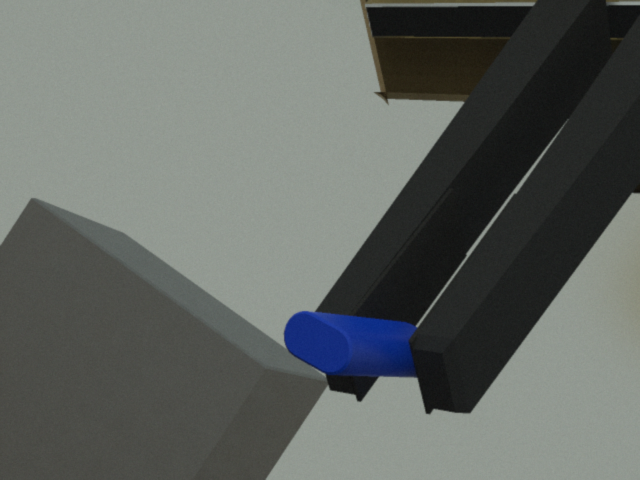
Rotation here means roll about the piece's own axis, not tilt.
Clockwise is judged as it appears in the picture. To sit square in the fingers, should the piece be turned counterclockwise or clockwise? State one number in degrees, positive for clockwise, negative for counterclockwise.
-18
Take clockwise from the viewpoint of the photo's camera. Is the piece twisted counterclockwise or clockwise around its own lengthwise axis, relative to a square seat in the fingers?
Clockwise
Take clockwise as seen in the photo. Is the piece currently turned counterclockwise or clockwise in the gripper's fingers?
Clockwise
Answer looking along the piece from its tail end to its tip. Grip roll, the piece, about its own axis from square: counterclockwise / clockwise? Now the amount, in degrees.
18° counterclockwise
